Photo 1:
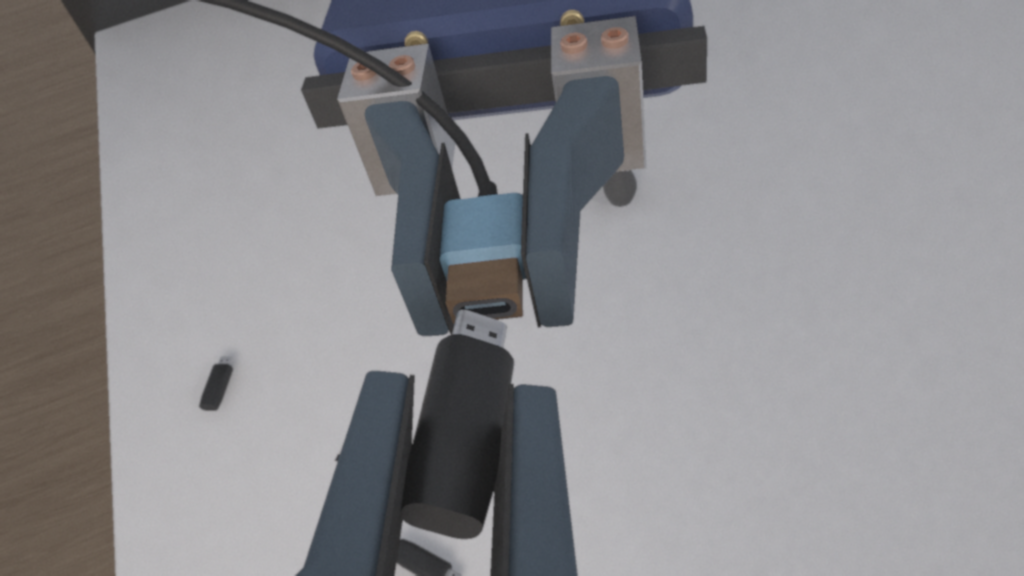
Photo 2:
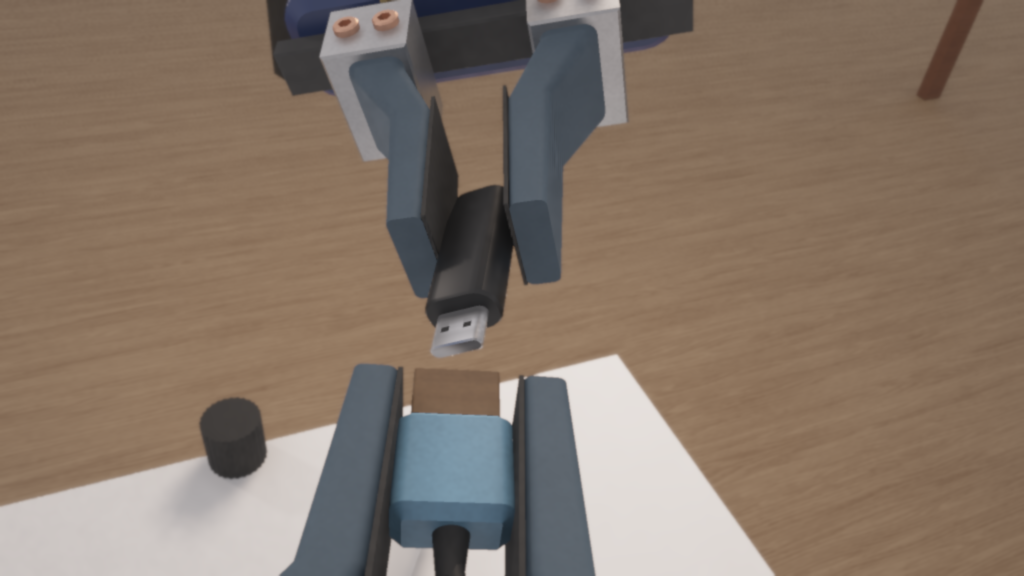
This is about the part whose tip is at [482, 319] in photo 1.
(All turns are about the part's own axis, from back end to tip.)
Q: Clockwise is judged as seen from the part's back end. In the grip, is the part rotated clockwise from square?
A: Yes
